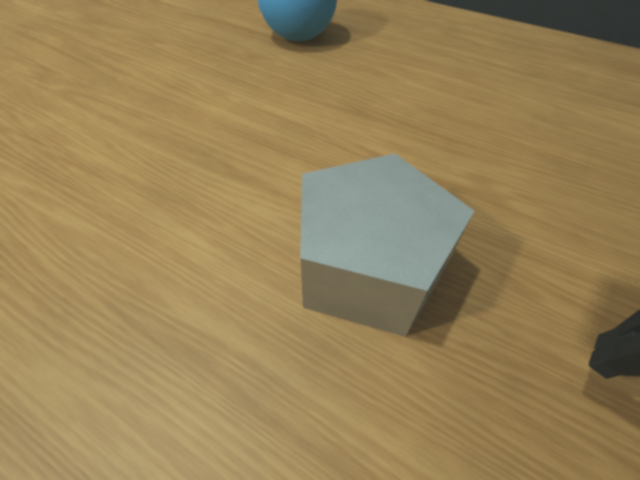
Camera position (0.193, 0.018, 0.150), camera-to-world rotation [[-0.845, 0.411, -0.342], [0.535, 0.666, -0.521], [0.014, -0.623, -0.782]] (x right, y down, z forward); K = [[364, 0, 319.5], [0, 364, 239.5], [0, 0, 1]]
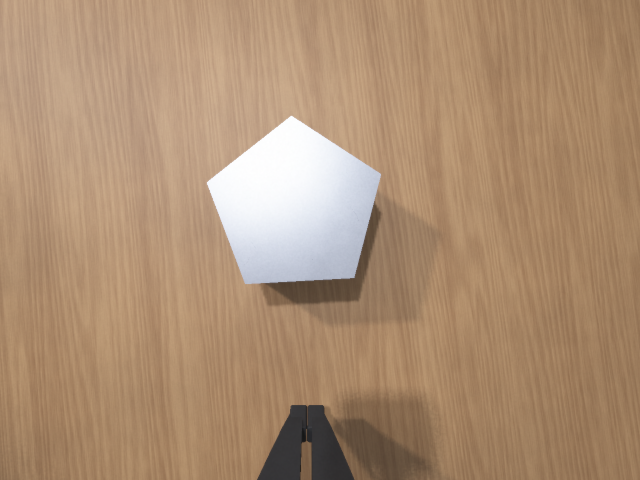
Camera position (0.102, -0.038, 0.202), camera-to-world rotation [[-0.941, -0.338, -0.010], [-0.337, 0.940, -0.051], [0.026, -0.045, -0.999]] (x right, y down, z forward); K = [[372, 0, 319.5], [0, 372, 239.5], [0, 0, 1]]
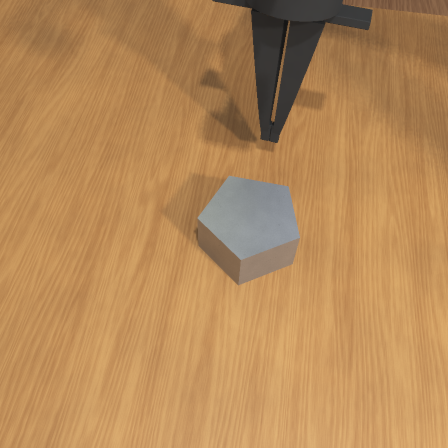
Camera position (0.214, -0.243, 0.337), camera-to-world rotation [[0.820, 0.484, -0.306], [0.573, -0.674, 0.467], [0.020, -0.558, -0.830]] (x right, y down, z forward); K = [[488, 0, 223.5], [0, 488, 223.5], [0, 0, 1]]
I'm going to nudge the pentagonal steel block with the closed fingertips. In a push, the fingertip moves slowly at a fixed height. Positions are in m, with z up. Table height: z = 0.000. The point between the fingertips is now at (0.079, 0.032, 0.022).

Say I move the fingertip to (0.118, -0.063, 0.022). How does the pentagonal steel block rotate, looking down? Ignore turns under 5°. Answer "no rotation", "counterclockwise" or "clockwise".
no rotation

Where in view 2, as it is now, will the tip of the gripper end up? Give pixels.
(298, 197)

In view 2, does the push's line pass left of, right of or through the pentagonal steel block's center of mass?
Through it

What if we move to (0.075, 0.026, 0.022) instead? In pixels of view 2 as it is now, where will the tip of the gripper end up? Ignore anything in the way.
(318, 401)
